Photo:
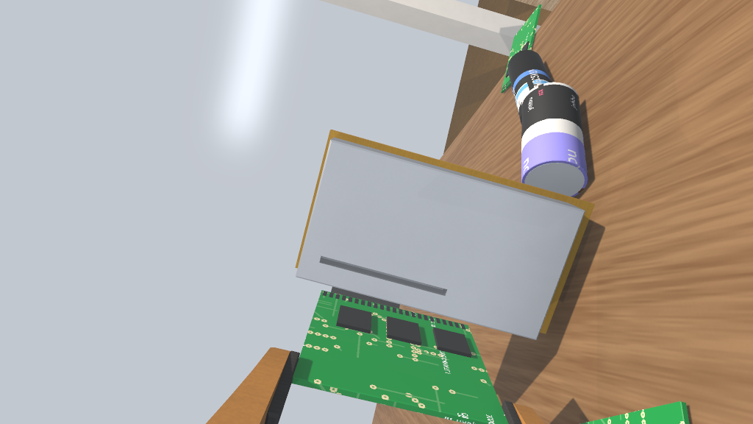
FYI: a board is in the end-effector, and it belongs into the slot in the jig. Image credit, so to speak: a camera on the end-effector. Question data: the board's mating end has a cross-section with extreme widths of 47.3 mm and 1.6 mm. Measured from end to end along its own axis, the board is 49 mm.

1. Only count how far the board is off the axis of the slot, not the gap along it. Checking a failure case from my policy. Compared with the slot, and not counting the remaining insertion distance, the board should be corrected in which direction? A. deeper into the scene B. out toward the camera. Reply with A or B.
B
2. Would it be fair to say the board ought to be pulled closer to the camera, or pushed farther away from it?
pulled
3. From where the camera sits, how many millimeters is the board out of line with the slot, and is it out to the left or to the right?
3.0 mm, to the right
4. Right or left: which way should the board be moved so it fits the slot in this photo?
left
